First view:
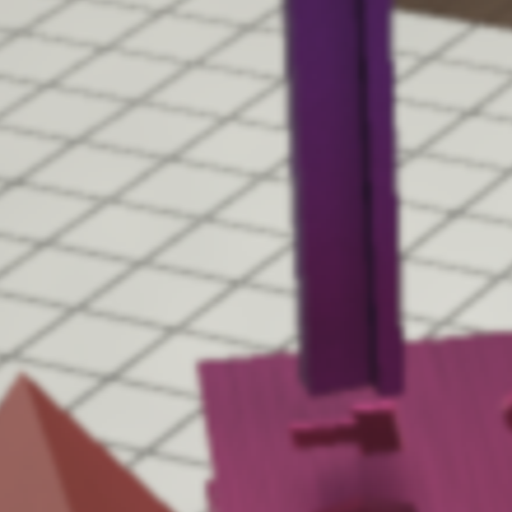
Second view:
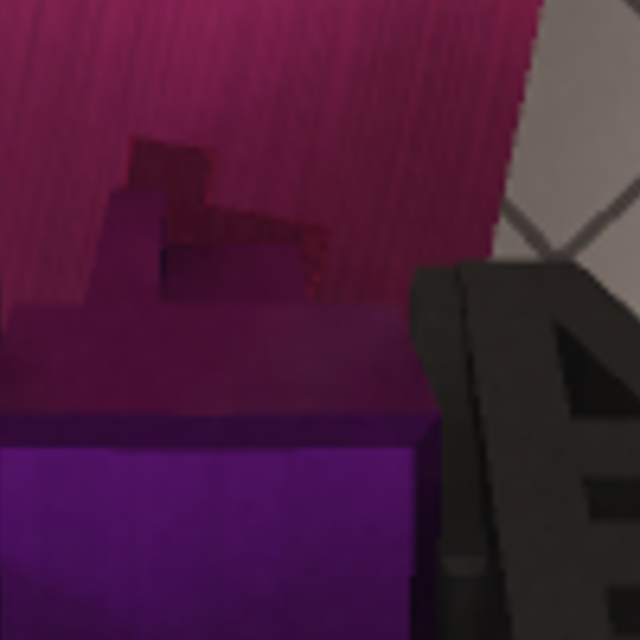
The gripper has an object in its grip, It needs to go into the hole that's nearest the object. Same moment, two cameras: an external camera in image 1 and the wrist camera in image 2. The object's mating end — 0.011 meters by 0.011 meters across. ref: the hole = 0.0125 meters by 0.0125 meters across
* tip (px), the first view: [348, 383]
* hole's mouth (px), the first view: [345, 431]
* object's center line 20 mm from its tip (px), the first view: [342, 237]
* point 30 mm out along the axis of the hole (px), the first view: [331, 203]
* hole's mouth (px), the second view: [215, 259]
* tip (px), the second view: [204, 279]
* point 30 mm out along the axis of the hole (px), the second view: [216, 379]
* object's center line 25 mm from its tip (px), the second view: [204, 346]
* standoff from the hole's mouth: 6 mm
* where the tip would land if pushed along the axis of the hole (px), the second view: [205, 257]
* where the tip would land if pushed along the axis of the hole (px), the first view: [351, 431]
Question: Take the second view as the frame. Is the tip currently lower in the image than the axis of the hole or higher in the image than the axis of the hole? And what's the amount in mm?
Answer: 0 mm
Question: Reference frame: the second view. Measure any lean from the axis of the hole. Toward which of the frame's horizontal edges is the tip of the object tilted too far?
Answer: Toward the bottom edge
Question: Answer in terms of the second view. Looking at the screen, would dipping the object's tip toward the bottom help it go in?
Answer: No
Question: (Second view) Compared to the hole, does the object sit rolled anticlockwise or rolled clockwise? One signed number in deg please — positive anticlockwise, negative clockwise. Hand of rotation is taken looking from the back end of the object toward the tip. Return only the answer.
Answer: +11
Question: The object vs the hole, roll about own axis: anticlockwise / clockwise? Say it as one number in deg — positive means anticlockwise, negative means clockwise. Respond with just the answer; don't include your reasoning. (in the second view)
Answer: +11
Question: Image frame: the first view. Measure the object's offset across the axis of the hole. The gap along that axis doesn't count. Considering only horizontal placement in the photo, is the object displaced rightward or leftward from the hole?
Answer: It's displaced rightward.
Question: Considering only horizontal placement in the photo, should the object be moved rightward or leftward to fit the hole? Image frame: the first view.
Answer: It should be moved leftward.
